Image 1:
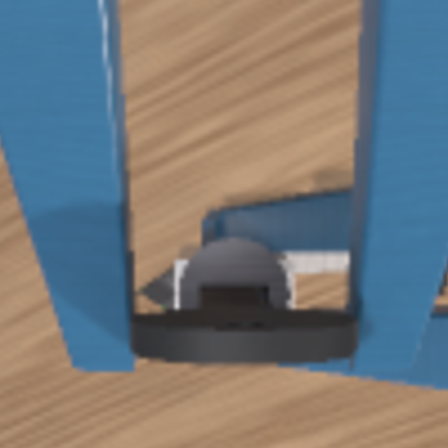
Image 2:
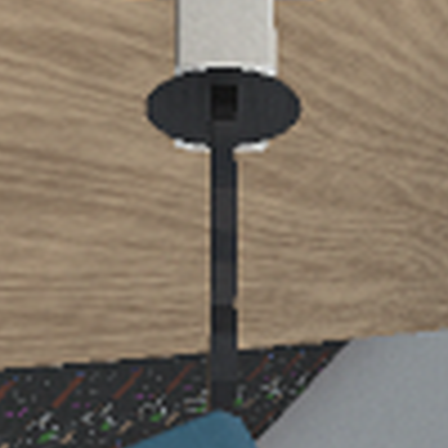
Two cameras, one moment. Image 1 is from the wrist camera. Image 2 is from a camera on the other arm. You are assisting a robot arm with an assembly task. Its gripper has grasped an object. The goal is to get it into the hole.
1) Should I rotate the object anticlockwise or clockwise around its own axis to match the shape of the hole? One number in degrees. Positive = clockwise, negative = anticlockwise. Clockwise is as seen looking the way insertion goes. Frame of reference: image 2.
0
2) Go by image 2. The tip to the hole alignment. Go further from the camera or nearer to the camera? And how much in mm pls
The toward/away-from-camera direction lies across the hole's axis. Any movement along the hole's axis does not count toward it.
0.0 mm
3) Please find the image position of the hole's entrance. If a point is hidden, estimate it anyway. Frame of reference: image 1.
(234, 293)
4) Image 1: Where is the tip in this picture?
(234, 294)
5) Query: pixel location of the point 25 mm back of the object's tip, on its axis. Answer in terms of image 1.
(239, 313)
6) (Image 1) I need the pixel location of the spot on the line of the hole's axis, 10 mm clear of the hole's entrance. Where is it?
(236, 300)
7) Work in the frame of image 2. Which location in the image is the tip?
(223, 112)
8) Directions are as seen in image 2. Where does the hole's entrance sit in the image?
(223, 109)
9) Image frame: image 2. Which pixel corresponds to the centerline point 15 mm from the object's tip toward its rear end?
(223, 259)
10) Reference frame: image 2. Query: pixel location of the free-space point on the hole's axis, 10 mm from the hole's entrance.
(223, 205)
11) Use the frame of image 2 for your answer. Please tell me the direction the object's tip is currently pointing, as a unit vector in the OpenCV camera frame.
[0.06, -0.90, 0.43]
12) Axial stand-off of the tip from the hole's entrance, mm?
0.3 mm
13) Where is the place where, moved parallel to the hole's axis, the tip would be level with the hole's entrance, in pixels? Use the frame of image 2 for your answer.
(223, 109)
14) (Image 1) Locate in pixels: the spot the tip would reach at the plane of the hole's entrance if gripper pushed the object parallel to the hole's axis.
(234, 293)
